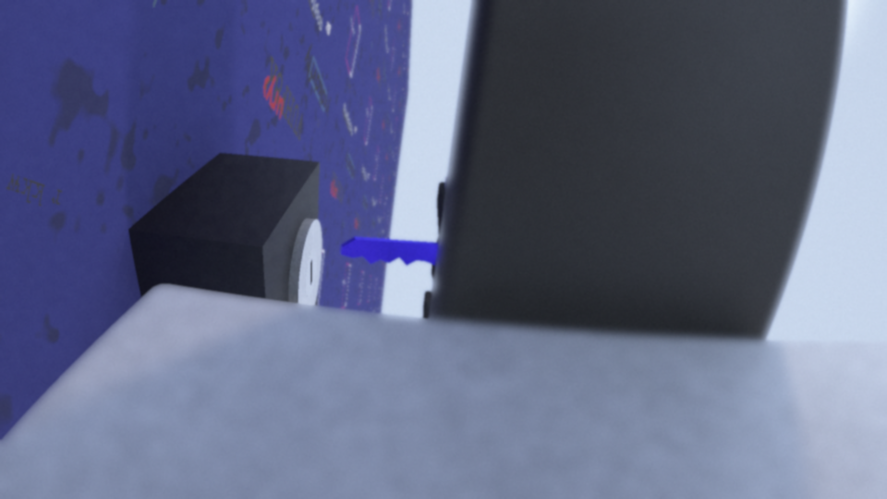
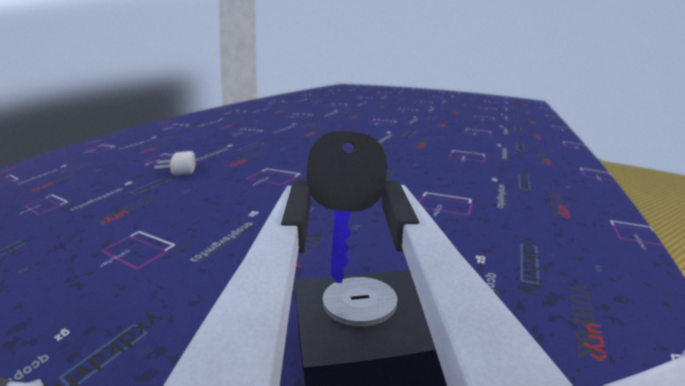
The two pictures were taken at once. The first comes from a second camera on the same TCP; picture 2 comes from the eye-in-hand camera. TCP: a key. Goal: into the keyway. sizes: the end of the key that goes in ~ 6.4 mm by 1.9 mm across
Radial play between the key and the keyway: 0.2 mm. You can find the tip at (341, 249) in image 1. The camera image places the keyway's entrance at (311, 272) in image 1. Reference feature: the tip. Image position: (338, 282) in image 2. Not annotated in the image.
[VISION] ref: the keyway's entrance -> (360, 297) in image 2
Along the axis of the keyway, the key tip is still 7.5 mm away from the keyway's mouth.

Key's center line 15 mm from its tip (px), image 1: (399, 252)
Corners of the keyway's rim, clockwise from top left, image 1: (312, 258), (312, 281), (310, 286), (310, 263)
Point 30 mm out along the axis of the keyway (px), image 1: (429, 286)
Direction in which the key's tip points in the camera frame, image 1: [-0.90, -0.06, -0.43]
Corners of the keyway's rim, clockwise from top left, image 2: (350, 296), (368, 294), (369, 298), (351, 300)
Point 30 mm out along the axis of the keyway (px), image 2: (362, 222)
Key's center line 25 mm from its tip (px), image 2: (344, 211)
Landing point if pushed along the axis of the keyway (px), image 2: (339, 299)
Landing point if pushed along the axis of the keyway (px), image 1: (310, 246)
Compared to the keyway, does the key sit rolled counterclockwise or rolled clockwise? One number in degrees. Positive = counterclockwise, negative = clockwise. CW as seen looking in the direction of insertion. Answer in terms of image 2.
-8
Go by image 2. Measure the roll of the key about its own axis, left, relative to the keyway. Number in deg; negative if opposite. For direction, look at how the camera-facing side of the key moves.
8
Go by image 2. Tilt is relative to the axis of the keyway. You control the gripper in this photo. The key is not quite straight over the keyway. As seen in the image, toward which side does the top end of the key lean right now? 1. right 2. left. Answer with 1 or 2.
1
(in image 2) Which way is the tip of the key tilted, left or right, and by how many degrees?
Left, 3 degrees
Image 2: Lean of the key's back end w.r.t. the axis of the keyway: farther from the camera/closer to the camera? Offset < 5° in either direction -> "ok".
Farther
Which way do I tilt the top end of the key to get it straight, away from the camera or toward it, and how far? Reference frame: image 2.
Toward the camera, 21 degrees
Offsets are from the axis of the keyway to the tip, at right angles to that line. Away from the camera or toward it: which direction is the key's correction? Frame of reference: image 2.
Away from the camera.
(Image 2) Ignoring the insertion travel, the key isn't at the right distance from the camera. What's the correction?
Move it farther from the camera.
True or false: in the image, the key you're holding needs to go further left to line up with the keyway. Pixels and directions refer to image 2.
False
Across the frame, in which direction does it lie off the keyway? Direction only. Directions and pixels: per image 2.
left
